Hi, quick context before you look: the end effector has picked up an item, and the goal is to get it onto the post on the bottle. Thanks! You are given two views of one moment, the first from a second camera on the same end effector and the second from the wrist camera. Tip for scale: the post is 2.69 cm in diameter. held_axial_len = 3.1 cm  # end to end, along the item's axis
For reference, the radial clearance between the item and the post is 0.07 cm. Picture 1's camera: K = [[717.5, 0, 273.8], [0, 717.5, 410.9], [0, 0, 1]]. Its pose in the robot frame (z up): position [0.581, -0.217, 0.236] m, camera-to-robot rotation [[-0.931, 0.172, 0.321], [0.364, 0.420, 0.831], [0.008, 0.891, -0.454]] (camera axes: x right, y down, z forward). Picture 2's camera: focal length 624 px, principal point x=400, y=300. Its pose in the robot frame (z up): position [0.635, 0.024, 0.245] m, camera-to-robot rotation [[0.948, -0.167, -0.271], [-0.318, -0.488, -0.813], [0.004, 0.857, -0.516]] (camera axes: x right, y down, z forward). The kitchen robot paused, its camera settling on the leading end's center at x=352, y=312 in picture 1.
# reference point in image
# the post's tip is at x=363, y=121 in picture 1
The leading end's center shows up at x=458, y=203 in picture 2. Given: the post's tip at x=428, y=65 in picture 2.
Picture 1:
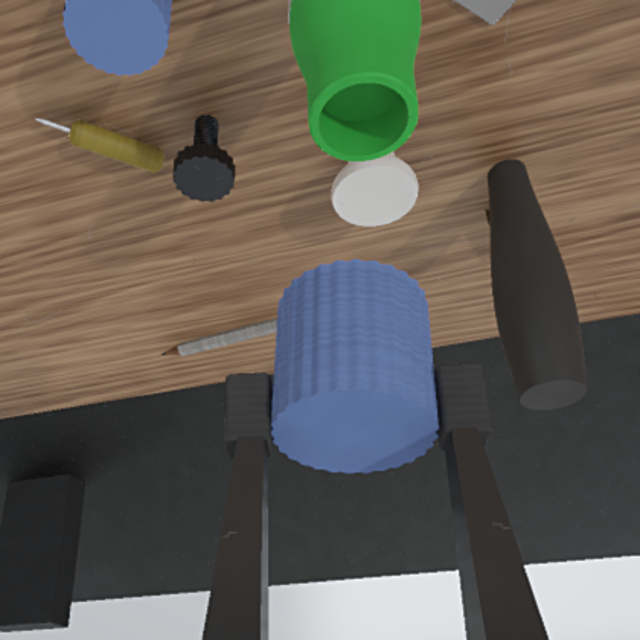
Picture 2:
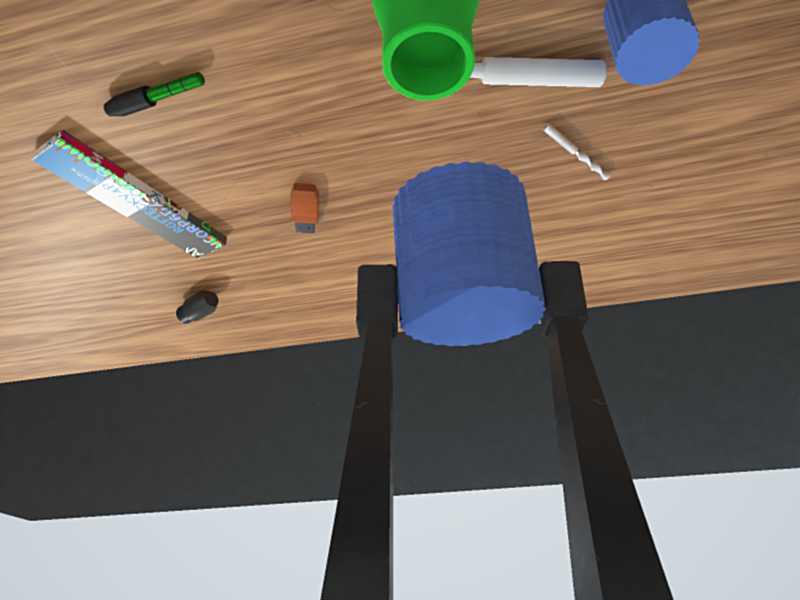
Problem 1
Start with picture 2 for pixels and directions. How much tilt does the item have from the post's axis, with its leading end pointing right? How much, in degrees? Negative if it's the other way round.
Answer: -2
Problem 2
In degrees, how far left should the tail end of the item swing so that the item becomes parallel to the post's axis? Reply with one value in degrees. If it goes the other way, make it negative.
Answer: +2
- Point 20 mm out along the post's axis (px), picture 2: x=430, y=113
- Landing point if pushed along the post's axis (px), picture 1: x=339, y=132
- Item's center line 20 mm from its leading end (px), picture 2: x=467, y=276
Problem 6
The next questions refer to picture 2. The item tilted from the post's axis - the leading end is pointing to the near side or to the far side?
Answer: Near side
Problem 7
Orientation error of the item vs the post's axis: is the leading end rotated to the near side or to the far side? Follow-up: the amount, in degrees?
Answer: Near side, 6 deg
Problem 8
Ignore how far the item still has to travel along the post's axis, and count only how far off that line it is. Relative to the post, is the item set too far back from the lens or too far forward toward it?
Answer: Too far forward toward the lens, 2.4 mm.
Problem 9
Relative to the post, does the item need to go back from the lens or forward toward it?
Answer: Back from the lens, 2.4 mm.
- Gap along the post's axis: 54.2 mm
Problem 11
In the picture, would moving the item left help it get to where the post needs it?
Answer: Yes
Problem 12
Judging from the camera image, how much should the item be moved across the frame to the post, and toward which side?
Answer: 6.0 mm toward the left
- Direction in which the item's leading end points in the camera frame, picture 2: [-0.05, -0.90, 0.43]
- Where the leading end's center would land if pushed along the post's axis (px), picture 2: x=448, y=56
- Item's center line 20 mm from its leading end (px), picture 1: x=353, y=389
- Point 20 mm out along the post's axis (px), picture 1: x=368, y=182
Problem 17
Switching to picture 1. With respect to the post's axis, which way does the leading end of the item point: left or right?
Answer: Right
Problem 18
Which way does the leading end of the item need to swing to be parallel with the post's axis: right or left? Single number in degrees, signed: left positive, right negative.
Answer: +2
